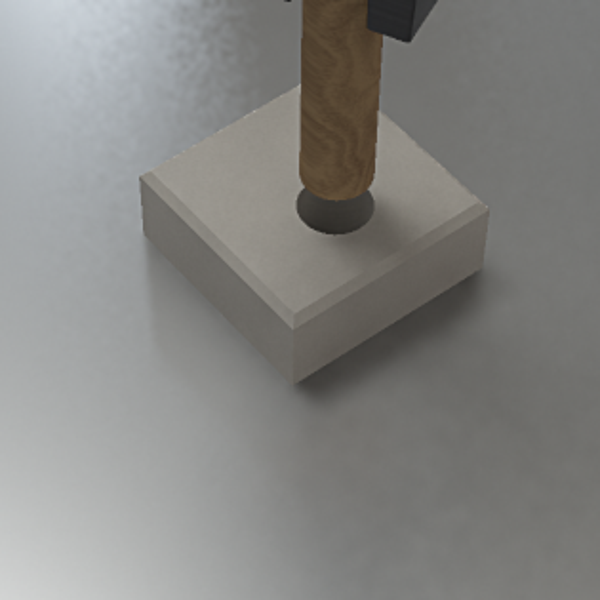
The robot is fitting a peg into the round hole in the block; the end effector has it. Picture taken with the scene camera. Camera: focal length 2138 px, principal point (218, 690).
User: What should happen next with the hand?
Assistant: It's lined up and straight, so push it straight in.
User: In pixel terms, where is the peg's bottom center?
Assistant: (336, 172)
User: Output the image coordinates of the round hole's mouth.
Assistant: (335, 205)
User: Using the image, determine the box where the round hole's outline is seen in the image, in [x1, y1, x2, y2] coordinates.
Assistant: [296, 175, 374, 234]
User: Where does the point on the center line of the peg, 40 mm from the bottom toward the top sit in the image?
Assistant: (342, 31)
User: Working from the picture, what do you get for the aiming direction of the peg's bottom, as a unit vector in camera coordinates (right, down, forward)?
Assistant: [0.02, 0.50, 0.87]
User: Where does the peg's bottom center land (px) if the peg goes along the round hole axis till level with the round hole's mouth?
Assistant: (335, 206)
